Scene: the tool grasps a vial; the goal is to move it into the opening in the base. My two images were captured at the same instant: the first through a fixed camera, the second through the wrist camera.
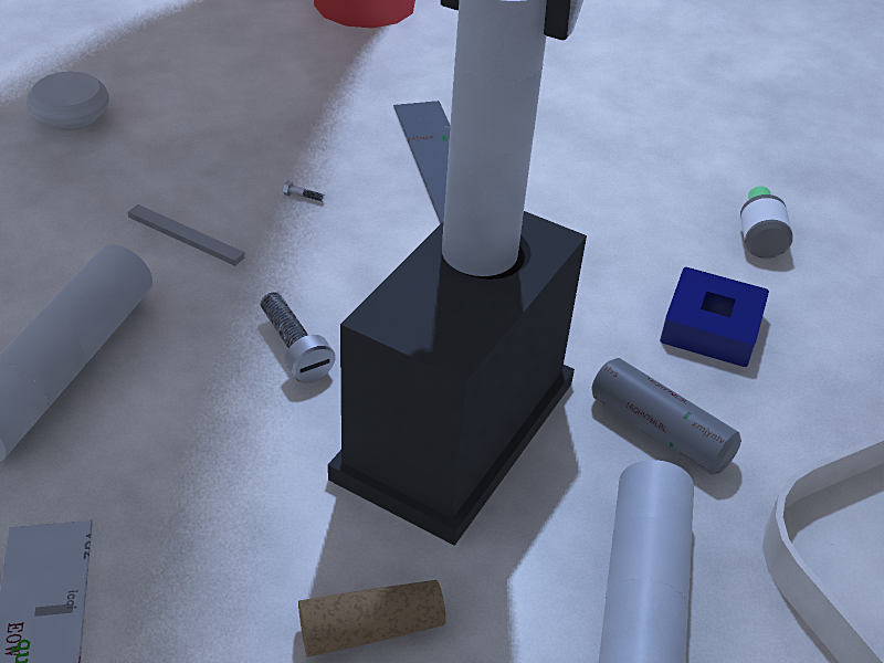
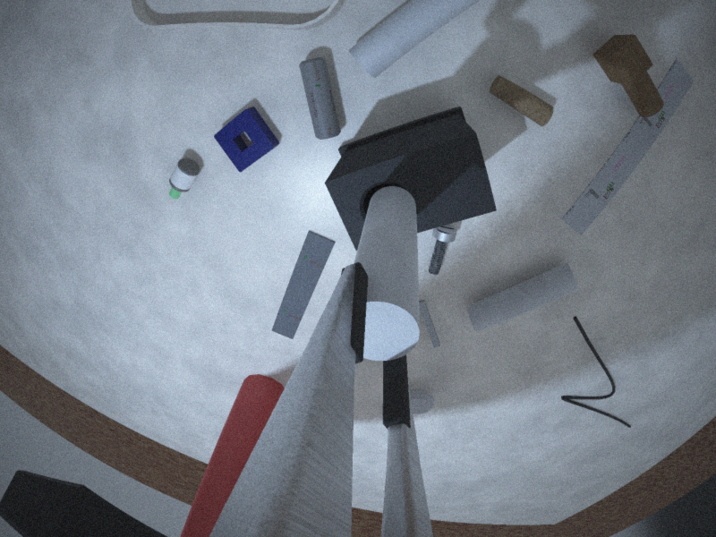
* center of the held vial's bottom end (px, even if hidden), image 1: (479, 253)
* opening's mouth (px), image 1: (486, 250)
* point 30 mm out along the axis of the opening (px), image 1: (494, 180)
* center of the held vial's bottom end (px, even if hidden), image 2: (392, 207)
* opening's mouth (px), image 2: (386, 207)
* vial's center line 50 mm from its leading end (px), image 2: (387, 252)
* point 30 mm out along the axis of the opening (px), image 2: (383, 231)
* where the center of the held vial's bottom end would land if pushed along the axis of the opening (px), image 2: (392, 207)
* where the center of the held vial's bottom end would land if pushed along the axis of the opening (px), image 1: (479, 253)
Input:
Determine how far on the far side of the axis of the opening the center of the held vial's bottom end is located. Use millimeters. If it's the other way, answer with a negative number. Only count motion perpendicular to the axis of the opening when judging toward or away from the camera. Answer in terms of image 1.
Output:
-2.3
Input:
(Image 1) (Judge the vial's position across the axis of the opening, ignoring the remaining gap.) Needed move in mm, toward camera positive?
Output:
-2.3 mm
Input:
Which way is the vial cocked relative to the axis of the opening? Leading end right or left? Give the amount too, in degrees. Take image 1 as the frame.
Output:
0°
